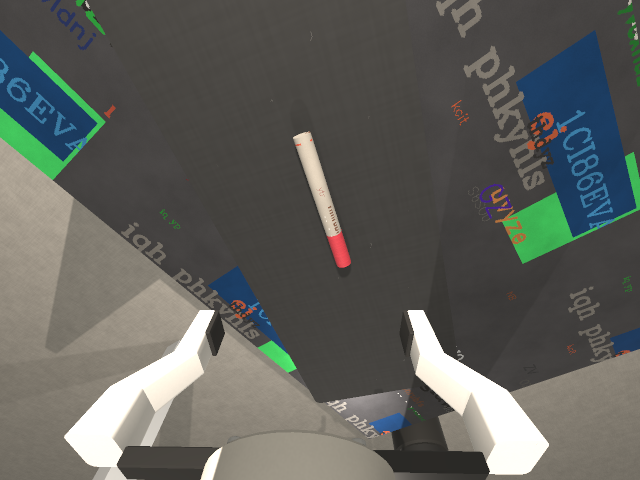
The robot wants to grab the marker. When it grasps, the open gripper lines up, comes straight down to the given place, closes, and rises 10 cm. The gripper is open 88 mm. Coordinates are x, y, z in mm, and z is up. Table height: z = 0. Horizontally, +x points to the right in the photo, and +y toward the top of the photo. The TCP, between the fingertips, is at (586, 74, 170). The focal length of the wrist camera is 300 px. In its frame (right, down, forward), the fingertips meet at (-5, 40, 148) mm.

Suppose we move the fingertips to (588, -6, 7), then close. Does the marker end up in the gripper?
Yes
